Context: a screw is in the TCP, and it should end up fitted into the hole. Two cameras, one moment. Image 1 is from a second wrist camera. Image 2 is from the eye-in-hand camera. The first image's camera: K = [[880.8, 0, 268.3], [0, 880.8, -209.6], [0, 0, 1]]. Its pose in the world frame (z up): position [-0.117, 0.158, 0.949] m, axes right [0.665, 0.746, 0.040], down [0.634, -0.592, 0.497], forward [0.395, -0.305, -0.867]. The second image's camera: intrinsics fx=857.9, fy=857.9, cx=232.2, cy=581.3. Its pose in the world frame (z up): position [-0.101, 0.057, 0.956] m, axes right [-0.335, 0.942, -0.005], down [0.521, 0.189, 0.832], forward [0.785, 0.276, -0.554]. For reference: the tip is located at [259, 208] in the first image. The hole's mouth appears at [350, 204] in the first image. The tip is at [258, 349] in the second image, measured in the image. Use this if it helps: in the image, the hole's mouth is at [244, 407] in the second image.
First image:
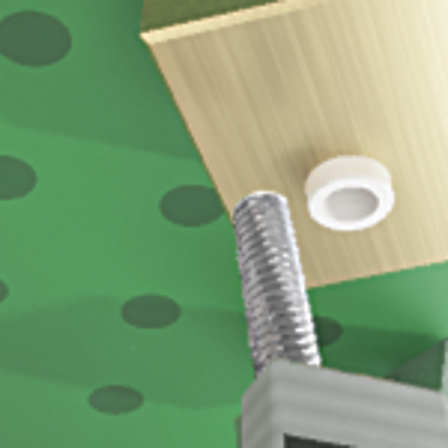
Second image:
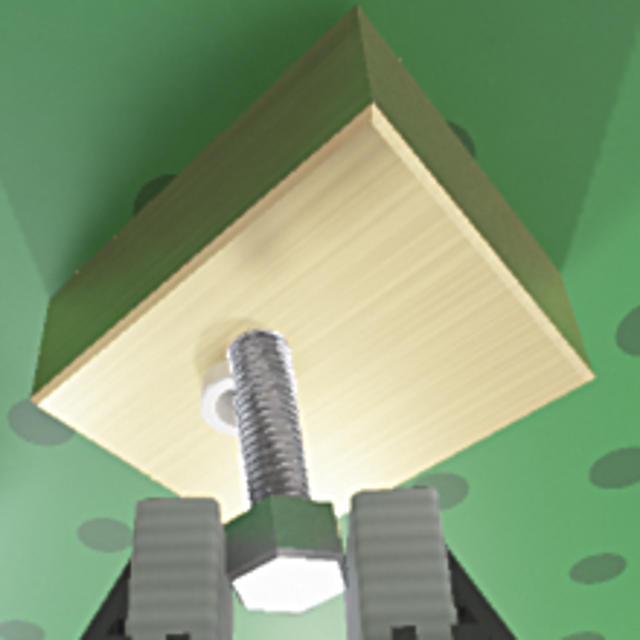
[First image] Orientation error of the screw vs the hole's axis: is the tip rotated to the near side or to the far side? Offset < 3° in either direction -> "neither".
neither

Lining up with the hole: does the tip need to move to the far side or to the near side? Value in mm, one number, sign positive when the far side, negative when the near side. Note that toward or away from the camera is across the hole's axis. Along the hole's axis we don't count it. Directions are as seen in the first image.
+11

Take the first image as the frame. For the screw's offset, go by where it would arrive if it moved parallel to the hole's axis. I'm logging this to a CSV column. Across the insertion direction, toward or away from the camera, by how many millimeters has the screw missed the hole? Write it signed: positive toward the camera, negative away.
11

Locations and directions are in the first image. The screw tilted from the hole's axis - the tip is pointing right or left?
Left

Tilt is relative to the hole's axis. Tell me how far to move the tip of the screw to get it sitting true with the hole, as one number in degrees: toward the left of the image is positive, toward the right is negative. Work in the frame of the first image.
-7°

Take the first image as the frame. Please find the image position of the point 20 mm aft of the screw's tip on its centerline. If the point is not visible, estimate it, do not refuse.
[284, 353]

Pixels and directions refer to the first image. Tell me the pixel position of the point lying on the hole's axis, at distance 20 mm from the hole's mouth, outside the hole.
[369, 341]

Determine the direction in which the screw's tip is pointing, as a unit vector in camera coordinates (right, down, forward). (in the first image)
[-0.16, -0.46, 0.87]

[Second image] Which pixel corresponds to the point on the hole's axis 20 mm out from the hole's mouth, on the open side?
[244, 514]

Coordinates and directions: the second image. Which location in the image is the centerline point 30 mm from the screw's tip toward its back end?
[285, 551]

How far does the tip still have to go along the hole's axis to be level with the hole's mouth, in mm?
7 mm

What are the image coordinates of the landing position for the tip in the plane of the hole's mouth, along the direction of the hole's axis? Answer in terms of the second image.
[258, 314]

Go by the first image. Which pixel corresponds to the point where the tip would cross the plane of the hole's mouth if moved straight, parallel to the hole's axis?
[258, 166]
